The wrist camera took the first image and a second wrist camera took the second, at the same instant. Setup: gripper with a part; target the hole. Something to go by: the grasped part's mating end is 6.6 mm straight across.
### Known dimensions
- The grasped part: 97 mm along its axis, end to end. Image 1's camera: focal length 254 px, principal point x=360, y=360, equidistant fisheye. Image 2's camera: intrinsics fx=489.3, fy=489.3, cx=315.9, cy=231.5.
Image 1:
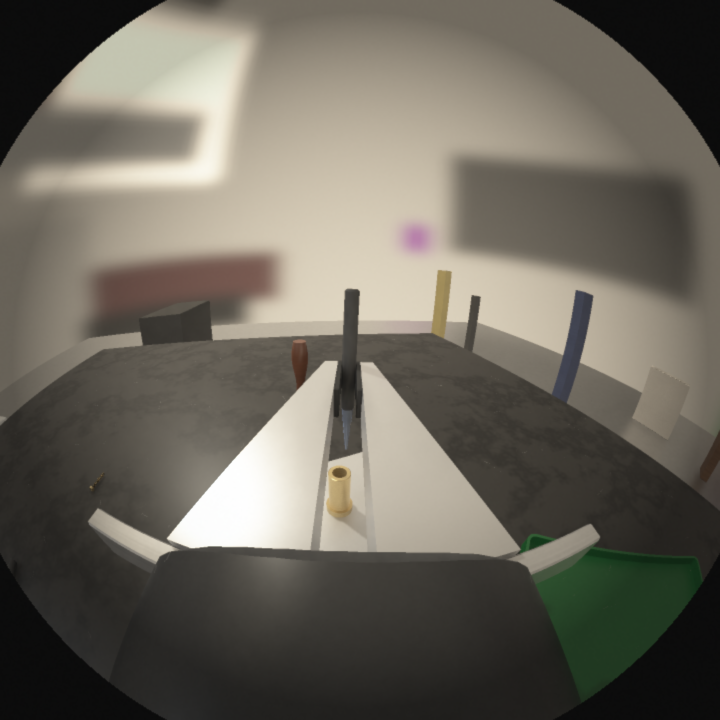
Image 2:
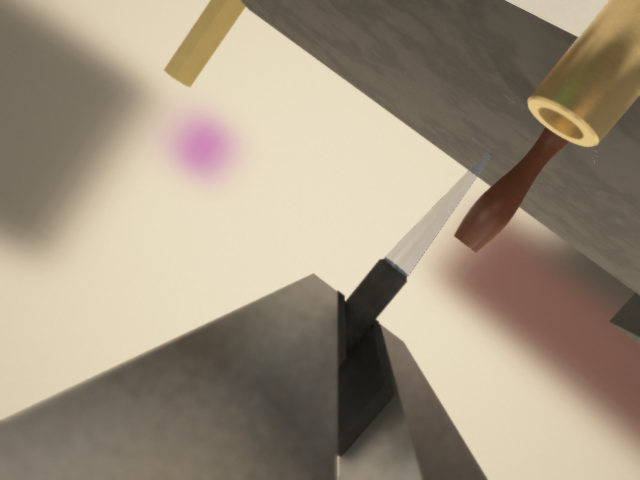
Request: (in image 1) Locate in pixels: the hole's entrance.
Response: x=339, y=472
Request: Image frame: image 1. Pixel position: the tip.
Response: x=346, y=449
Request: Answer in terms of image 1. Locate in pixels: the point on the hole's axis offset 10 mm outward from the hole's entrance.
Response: x=339, y=461
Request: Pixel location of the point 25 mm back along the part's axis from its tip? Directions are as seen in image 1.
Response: x=347, y=416
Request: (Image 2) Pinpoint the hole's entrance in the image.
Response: x=560, y=123
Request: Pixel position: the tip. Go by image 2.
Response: x=489, y=153
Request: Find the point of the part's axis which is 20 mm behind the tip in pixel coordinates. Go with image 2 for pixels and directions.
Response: x=427, y=229
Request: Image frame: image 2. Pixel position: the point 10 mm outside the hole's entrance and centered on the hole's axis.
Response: x=522, y=168
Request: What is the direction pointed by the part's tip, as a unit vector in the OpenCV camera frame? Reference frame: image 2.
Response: [0.61, -0.78, -0.16]
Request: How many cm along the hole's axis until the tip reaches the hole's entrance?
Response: 0.93 cm
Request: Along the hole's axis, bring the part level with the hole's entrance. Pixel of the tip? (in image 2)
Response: x=519, y=116
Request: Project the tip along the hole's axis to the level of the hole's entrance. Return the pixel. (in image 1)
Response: x=345, y=459
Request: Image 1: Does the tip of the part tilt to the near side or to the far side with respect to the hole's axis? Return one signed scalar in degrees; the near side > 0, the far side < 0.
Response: 1
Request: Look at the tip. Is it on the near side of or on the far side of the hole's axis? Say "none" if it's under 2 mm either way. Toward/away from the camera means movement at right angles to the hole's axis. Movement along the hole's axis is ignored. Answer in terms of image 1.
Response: far side
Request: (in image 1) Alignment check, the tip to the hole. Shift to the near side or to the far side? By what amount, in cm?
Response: 1.25 cm to the near side
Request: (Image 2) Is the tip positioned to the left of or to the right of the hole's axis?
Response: left
